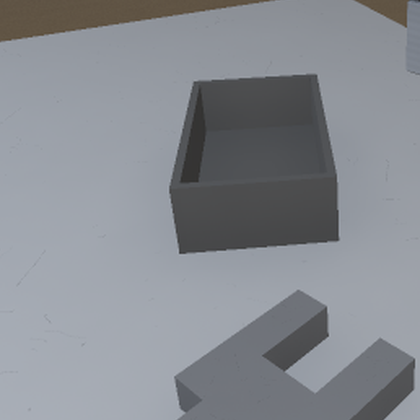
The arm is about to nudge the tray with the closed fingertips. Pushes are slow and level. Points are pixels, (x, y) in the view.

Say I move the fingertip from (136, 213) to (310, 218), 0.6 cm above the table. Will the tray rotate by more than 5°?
Yes.
